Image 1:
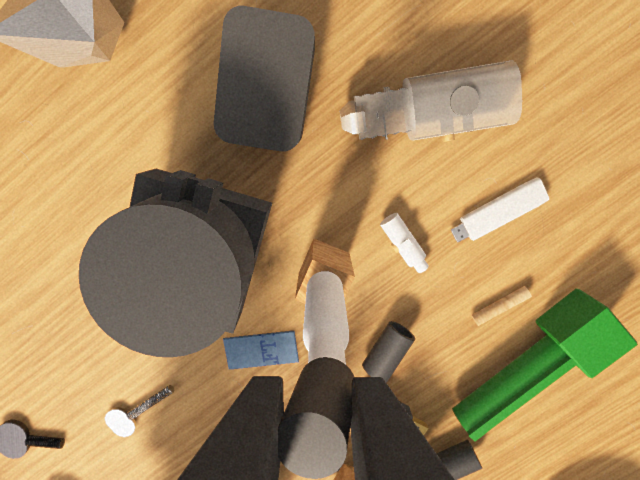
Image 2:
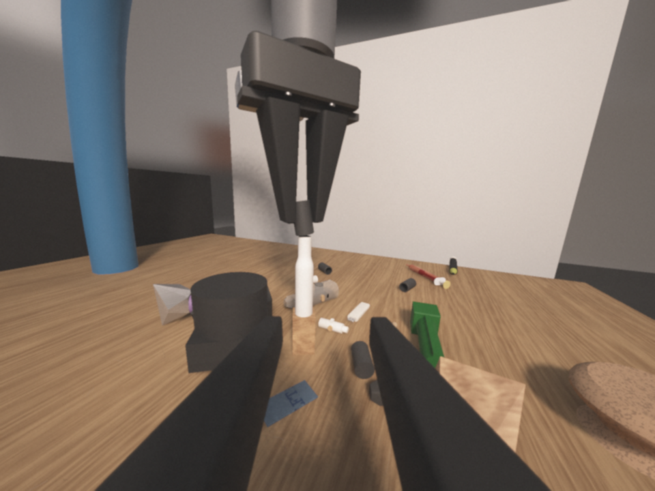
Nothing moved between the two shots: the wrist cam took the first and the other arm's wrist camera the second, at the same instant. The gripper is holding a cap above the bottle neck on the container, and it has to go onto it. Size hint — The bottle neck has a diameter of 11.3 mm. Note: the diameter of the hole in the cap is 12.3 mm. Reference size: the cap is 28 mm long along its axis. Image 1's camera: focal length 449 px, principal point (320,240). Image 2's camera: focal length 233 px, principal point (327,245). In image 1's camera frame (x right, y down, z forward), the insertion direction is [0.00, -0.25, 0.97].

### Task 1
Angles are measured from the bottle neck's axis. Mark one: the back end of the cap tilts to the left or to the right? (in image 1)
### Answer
left
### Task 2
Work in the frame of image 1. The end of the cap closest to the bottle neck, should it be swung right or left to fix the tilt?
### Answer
It should be swung left.
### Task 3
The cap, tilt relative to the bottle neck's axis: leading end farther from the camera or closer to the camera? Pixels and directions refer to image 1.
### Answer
farther
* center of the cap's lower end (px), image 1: (327,383)
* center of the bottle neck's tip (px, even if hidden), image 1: (327,379)
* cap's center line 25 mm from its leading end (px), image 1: (312,438)
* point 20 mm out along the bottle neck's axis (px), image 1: (328,425)
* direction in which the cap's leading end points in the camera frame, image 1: [0.15, -0.18, 0.97]
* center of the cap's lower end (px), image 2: (305,233)
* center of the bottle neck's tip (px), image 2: (304,236)
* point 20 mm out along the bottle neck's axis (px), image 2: (305,212)
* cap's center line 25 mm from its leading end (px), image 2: (300,204)
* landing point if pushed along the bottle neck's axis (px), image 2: (304,236)
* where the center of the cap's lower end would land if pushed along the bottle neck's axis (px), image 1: (327,379)
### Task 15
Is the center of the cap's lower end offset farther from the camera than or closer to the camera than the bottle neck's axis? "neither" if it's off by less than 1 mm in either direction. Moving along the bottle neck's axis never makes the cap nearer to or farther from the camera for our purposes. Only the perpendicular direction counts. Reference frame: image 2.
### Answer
neither
